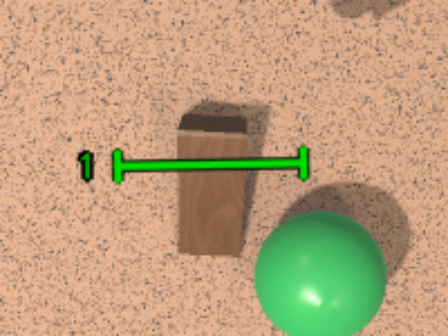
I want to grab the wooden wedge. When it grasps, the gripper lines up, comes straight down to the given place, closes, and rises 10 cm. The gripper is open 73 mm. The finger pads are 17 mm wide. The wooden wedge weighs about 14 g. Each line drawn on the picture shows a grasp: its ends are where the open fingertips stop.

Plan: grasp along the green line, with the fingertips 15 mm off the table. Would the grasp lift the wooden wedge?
Yes.
